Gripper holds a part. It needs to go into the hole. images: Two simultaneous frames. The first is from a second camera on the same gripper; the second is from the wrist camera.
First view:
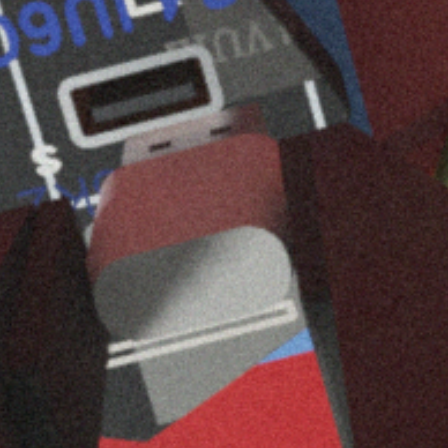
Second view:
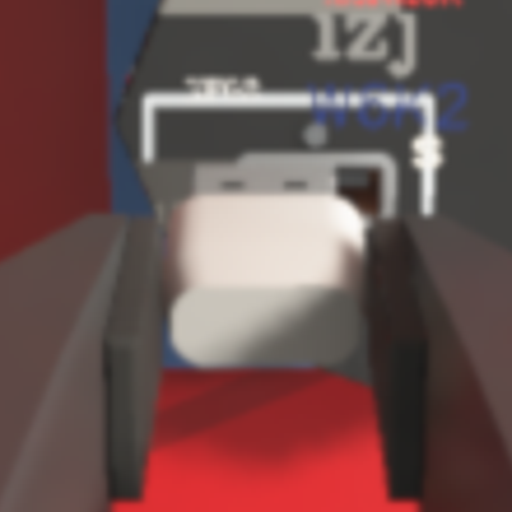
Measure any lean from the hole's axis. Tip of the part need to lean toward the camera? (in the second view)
No

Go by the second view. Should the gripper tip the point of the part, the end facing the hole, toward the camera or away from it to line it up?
Away from it

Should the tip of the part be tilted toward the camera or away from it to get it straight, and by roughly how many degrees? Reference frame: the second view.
Away from the camera, 2°

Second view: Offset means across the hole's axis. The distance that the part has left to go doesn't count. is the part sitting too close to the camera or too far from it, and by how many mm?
too close to the camera, 2.8 mm

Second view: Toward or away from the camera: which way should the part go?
Away from the camera

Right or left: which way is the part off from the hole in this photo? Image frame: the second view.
It's off to the left.

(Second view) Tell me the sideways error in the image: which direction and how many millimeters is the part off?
Left, 4.6 mm
